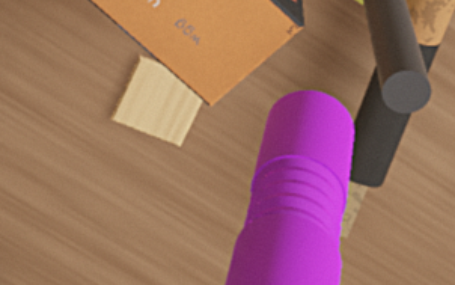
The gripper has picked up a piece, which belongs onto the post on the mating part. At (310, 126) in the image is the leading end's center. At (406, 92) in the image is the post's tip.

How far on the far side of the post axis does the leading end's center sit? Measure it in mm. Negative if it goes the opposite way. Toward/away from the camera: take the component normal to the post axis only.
-5.0
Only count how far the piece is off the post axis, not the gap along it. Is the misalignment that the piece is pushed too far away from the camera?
No
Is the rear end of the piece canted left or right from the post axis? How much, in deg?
left, 8.4°
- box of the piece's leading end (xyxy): [267, 89, 353, 163]
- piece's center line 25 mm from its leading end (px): (286, 260)
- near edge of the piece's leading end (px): (303, 89)
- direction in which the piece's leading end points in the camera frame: [0.19, -0.34, 0.92]
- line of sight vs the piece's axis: 34.2°
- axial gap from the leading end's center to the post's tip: 12.7 mm
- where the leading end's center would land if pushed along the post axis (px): (305, 75)
